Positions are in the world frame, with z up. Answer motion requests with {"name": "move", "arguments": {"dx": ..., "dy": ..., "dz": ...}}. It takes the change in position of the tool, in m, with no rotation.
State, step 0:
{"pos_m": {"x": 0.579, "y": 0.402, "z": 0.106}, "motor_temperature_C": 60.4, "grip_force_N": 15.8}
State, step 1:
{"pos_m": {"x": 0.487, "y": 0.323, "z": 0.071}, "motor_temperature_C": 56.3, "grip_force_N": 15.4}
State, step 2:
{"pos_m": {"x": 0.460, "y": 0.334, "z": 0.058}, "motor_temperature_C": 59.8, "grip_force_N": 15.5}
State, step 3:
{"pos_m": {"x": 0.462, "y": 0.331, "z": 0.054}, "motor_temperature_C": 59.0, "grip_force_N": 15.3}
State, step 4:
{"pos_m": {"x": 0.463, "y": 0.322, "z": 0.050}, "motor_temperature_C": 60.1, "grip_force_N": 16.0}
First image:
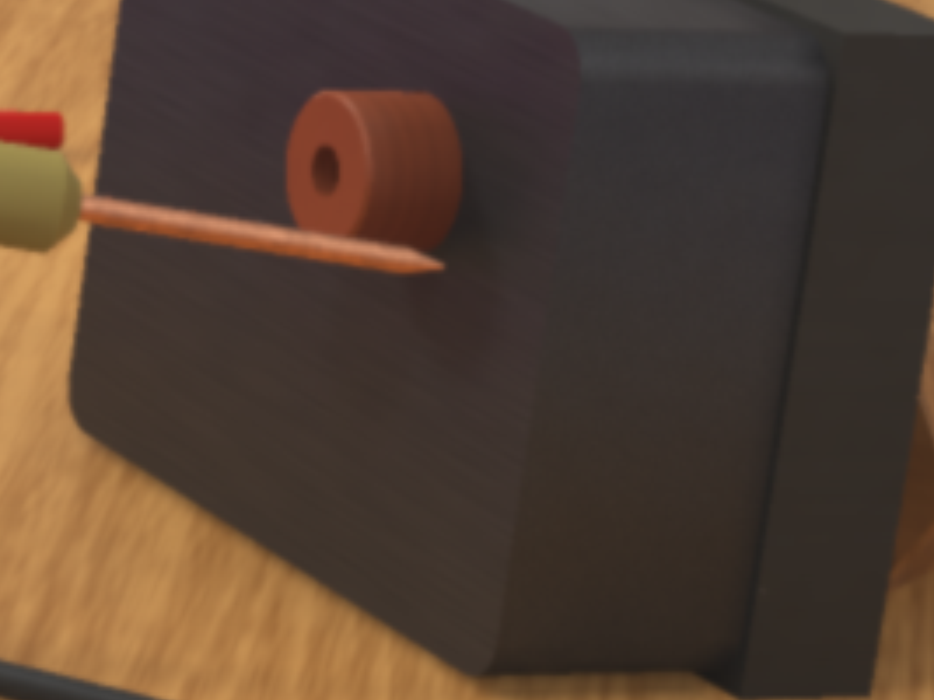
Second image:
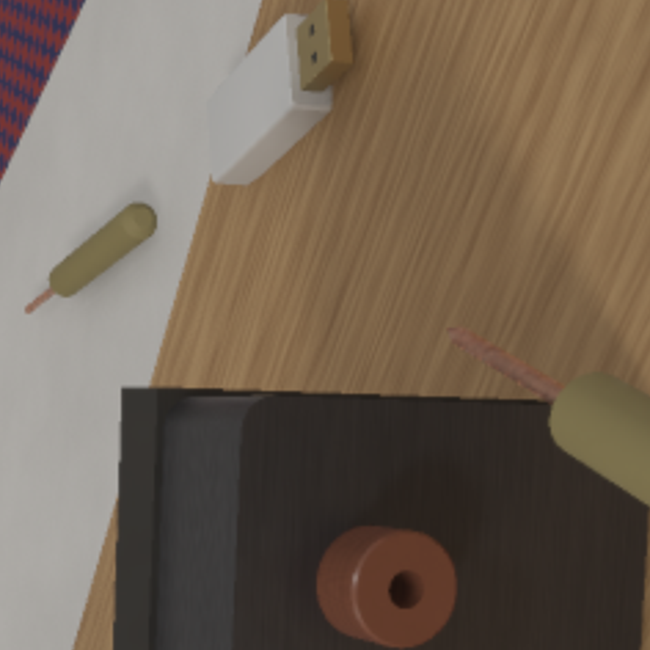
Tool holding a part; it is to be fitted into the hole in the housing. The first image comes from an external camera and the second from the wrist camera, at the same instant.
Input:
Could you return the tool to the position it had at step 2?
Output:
{"name": "move", "arguments": {"dx": -0.003, "dy": 0.012, "dz": 0.008}}
